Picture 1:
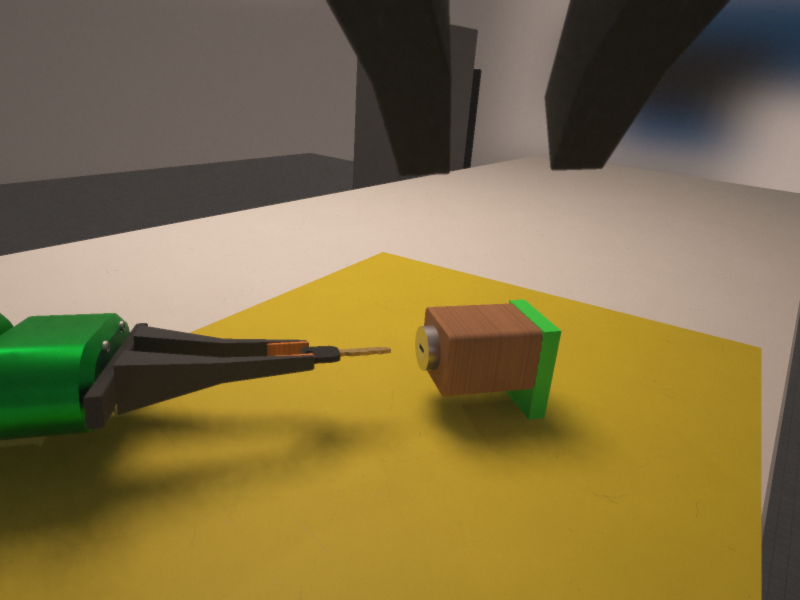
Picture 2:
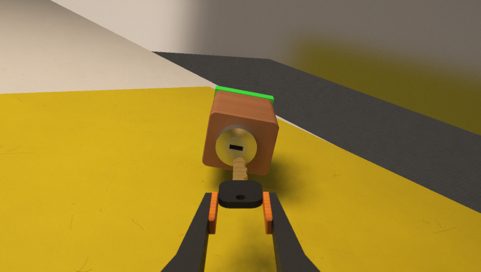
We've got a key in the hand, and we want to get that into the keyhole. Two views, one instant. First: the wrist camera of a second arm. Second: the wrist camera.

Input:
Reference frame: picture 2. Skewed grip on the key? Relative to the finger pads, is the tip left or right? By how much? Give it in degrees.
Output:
0°
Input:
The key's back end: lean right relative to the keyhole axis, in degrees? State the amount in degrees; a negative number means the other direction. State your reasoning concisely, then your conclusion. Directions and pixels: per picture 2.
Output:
Tip at (240, 159)
30 mm back along its center line: (240, 187)
If it were straight, that would be at (240, 187)
The difference has a component of 0.1 px right
At about 2.29 px/mm, that's 0.1 / 2.29 = 0.0 mm
Its back end leans asin(0.0 / 30) = 0° that way
Answer: 0
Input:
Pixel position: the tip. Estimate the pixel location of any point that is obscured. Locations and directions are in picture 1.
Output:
(390, 350)
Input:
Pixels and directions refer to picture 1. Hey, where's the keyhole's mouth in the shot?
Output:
(421, 348)
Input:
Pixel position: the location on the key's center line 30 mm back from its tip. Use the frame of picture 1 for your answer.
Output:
(331, 353)
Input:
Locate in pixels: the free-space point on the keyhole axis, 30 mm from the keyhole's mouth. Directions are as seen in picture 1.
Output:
(364, 352)
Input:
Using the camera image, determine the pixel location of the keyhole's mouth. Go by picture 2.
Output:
(236, 147)
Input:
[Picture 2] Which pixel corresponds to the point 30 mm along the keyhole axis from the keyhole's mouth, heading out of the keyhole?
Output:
(235, 171)
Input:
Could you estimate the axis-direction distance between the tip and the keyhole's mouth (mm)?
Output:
17.4 mm
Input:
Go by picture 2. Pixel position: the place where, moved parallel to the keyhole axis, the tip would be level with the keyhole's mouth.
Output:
(240, 146)
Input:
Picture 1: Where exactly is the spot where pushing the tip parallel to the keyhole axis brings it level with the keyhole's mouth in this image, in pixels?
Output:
(423, 348)
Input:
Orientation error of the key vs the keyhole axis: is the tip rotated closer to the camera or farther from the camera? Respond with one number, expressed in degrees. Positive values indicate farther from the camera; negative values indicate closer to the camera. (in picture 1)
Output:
0
